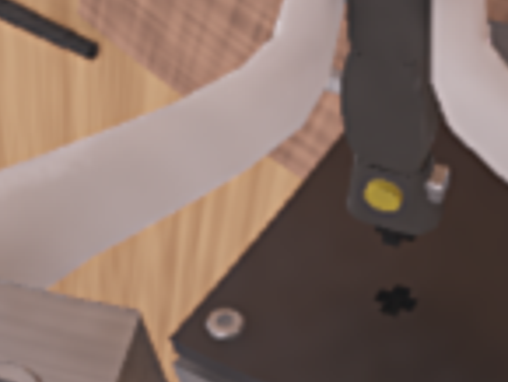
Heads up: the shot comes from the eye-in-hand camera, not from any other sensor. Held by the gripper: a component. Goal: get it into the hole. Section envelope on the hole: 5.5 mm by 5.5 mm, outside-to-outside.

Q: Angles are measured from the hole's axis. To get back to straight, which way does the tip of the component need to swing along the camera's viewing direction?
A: Toward the camera

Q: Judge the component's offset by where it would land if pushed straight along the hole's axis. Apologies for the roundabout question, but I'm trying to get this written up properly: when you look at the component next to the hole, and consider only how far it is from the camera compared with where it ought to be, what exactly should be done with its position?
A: Move it closer to the camera
